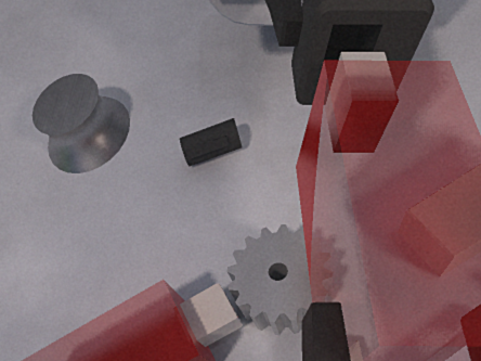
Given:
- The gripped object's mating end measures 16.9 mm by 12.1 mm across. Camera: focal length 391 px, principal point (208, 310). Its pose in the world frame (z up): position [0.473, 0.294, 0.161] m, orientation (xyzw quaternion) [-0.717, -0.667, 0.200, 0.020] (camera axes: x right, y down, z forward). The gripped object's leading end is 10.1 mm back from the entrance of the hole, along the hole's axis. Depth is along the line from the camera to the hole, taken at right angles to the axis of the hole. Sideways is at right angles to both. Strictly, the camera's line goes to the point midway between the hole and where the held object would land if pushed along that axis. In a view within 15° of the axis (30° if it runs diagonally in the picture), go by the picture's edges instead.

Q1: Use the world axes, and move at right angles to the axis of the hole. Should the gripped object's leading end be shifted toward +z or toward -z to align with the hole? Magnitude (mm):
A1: 0.0 mm

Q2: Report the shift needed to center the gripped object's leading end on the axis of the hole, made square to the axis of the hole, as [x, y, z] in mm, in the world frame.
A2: [0.0, 0.0, 0.0]

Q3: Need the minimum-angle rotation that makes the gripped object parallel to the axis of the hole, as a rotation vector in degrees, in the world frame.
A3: [0, 0, 0]

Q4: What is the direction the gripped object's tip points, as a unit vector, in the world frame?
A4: [-0.99, 0.00, -0.12]

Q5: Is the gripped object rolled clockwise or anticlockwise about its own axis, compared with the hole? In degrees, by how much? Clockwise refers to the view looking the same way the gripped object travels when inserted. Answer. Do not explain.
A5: 0 deg

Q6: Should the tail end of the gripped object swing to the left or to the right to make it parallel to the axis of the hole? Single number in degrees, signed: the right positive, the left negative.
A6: 0
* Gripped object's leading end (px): (352, 79)
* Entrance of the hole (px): (347, 58)
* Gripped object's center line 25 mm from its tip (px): (366, 139)
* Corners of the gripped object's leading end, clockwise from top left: (341, 51), (382, 52), (361, 103), (325, 103)
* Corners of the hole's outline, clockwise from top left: (333, 24), (383, 24), (359, 87), (316, 87)
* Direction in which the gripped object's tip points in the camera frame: [0.00, -0.91, 0.42]
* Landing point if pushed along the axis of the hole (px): (347, 58)
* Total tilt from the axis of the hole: 0 deg
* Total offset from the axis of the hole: 0.0 mm
